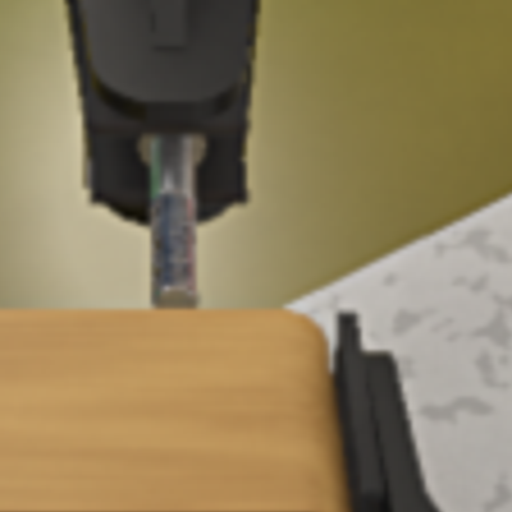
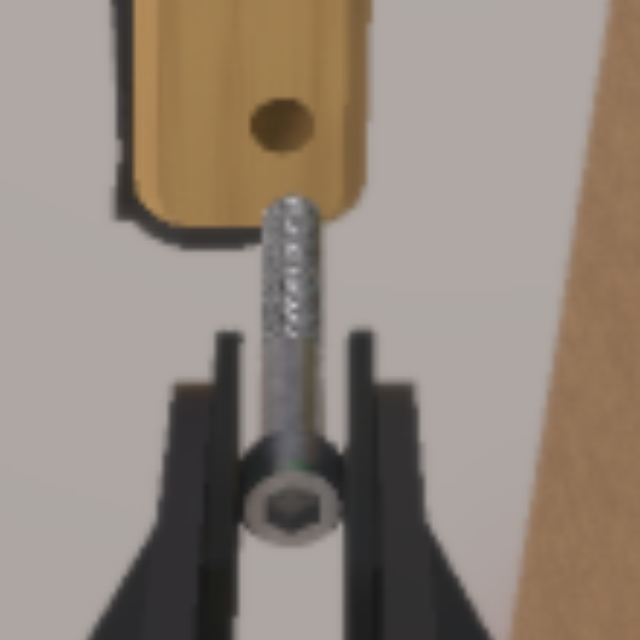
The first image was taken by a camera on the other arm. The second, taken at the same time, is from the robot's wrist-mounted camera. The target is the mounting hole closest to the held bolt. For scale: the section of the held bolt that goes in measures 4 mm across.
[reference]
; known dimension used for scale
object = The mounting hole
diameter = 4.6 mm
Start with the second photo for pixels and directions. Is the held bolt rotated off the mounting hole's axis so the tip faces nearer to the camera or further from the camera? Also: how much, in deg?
0.4° nearer
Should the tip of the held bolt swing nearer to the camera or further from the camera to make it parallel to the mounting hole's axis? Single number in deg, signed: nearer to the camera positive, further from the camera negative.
-0.4
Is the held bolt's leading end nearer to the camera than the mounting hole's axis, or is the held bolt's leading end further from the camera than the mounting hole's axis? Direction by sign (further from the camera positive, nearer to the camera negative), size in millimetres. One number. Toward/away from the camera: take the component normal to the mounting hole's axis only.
-1.5
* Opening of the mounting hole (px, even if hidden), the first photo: (197, 405)
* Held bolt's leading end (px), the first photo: (175, 306)
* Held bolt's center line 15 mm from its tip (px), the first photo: (173, 193)
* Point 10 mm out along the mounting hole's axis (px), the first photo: (194, 314)
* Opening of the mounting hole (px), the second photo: (282, 125)
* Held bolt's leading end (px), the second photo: (292, 218)
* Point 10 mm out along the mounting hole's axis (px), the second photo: (279, 218)
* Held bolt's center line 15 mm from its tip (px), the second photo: (292, 383)
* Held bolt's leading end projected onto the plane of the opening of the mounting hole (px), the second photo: (294, 107)
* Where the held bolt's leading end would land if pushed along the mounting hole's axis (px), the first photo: (178, 414)
